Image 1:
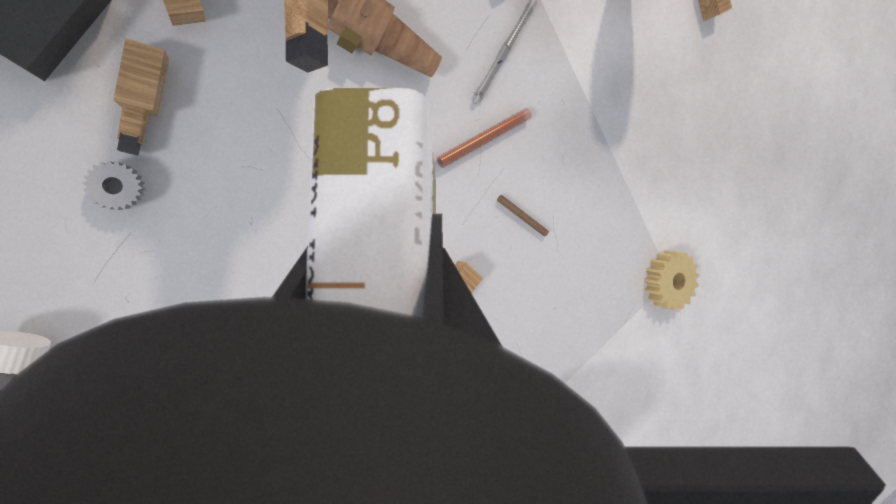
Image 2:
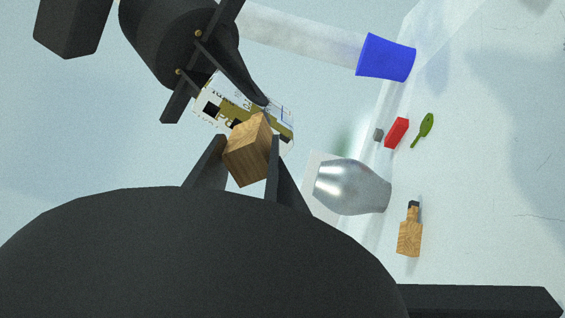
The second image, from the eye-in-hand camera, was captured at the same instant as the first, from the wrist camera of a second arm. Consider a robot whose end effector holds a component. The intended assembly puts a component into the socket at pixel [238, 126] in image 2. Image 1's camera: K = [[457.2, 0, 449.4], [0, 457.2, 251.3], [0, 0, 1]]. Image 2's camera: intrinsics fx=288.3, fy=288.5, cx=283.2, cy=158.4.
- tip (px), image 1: [307, 64]
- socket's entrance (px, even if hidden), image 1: [394, 145]
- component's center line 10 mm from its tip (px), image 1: [306, 28]
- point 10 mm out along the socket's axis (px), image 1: [395, 107]
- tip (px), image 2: [261, 117]
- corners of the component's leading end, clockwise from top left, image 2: [252, 114], [264, 108], [271, 120], [258, 126]
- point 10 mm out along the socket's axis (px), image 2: [235, 133]
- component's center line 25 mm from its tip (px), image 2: [255, 136]
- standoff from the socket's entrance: 24.3 mm
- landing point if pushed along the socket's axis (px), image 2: [264, 101]
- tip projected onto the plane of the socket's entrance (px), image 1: [303, 152]
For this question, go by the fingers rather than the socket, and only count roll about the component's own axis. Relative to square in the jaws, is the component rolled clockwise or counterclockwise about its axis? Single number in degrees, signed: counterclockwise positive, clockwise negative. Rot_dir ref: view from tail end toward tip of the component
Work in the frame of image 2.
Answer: 25.4
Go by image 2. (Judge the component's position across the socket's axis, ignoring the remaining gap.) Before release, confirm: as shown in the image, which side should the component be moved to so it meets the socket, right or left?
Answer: Left
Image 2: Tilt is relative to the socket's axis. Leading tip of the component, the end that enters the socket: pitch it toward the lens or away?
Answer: Toward the lens
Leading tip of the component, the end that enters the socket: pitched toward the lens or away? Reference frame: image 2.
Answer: Away
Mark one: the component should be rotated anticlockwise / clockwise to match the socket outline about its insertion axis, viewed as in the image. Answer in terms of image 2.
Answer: anticlockwise
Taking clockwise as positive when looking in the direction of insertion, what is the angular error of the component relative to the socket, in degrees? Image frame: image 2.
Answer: 29.5°
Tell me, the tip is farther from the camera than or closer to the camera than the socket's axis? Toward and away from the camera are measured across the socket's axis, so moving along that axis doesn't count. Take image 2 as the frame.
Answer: closer
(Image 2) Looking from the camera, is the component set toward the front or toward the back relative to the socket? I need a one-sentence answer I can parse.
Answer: It is set toward the front.
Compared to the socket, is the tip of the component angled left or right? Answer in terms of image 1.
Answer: Right.
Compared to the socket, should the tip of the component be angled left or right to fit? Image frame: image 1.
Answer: Left.
